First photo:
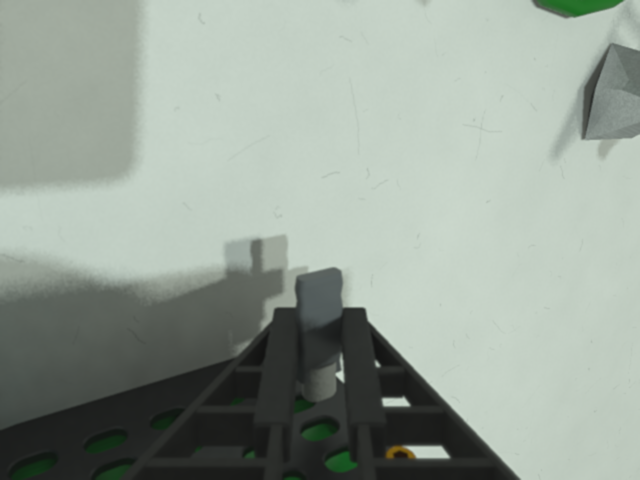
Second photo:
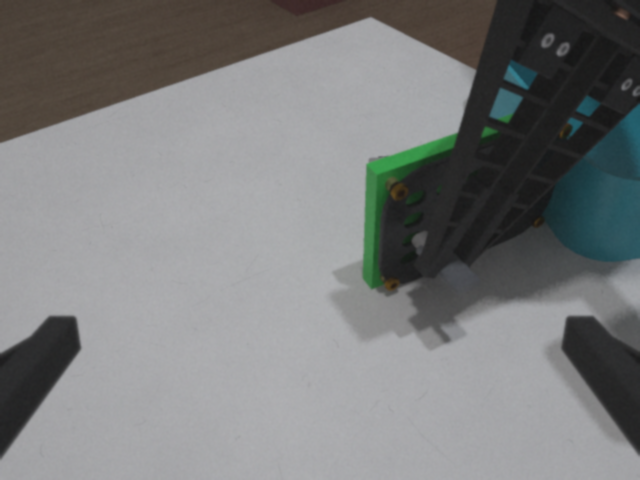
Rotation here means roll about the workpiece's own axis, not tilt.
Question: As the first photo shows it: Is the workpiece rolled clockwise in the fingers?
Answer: No

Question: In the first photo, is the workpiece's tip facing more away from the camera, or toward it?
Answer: Away
